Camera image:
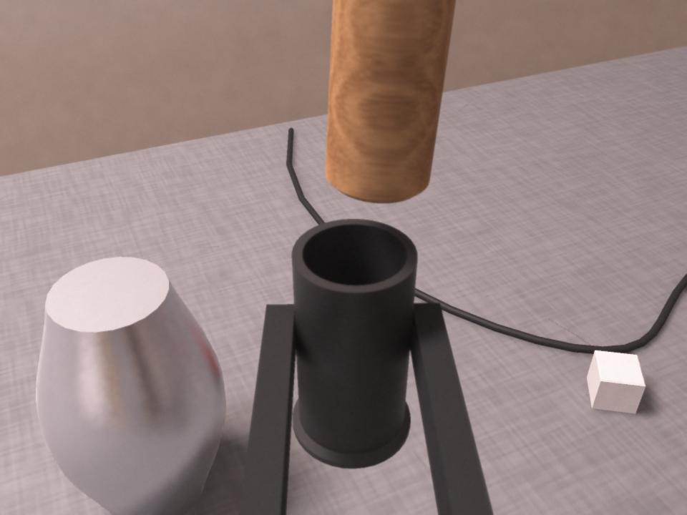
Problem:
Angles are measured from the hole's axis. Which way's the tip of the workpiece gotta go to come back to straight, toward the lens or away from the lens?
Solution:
Away
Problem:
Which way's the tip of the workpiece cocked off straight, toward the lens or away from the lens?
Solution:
Toward
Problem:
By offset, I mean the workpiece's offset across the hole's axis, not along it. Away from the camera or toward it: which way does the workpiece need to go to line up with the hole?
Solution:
toward
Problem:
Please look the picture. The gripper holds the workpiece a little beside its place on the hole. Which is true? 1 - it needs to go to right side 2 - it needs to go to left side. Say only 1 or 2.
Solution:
2
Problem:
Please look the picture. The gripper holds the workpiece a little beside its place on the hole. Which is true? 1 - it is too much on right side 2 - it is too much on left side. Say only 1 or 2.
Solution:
1
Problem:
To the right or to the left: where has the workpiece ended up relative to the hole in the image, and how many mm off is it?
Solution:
To the right, 3.7 mm
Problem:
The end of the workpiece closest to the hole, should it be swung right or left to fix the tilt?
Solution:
It should be swung right.
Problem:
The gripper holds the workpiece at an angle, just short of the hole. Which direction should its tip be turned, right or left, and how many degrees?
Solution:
Right, 3 degrees
